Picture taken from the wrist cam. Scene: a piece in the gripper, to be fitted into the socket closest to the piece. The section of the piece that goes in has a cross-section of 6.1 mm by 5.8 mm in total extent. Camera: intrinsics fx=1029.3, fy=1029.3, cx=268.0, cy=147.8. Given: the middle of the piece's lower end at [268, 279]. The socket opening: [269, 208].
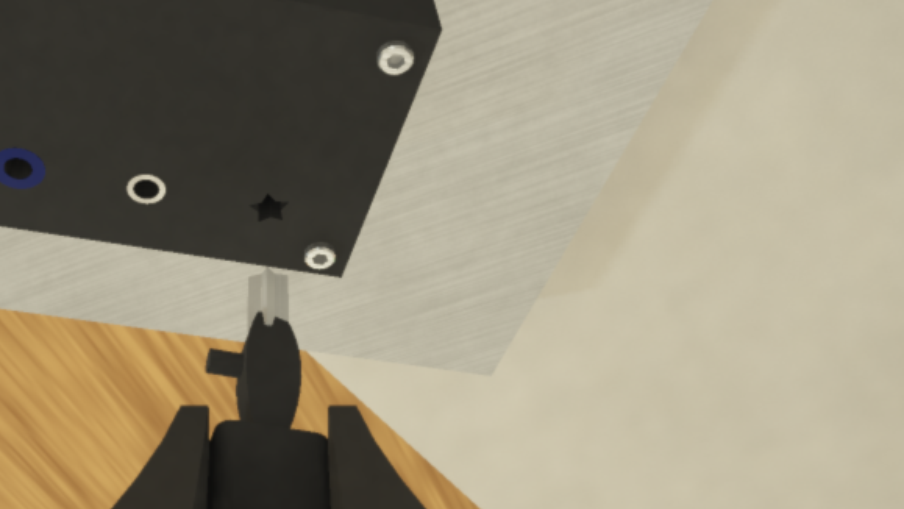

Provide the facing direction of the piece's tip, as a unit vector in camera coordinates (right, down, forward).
[0.00, -0.65, 0.76]

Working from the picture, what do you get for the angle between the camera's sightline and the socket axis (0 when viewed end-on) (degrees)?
42.8°

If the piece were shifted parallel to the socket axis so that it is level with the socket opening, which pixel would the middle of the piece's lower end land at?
[266, 218]

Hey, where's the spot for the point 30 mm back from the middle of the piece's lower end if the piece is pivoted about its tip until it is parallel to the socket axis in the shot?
[273, 446]

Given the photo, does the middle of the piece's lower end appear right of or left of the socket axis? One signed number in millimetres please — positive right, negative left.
-0.5

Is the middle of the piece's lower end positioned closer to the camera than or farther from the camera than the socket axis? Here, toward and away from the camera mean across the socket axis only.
Farther

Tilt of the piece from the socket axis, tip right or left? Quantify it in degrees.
Right, 1.4°
